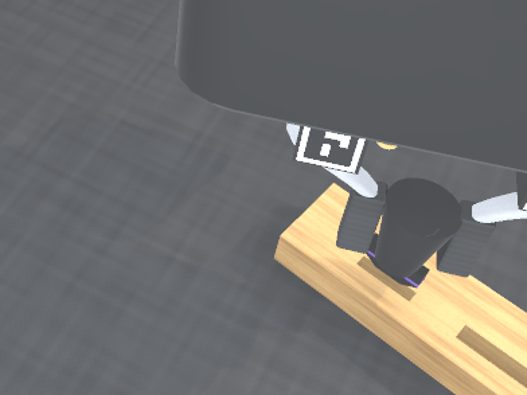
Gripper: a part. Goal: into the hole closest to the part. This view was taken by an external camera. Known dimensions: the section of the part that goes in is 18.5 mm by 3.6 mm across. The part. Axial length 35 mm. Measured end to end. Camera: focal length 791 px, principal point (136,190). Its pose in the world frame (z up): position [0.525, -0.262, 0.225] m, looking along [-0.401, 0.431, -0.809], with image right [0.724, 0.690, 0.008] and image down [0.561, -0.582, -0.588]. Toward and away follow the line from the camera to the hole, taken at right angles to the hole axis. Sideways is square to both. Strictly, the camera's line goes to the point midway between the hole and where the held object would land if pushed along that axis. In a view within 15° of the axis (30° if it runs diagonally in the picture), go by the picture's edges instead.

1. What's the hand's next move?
It's lined up and straight, so push it straight in.

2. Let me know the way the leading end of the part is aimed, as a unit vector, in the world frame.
[0.00, 0.00, -1.00]

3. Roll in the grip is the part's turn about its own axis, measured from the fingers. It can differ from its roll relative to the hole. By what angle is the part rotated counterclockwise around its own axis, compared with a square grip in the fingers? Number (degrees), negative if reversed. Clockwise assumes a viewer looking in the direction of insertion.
-27

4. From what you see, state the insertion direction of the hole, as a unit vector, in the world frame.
[0.00, 0.00, -1.00]

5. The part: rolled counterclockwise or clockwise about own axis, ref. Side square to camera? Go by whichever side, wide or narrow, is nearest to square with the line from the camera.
Clockwise

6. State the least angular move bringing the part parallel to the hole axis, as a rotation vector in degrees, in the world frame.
[0, 0, 0]

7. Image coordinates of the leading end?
(389,273)

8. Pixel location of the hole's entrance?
(386,278)

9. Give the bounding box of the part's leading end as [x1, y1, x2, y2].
[375, 263, 403, 284]

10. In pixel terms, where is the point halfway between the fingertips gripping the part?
(401,252)

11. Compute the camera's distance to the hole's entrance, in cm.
25.6 cm

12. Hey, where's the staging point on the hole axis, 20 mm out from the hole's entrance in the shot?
(404,243)

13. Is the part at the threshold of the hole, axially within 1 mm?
No

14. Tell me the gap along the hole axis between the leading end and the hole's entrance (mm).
3.0

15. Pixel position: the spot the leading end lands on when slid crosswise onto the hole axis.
(388,273)

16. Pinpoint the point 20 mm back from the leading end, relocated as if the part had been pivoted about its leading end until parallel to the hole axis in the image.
(407,238)

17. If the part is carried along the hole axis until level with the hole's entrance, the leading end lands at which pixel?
(386,278)
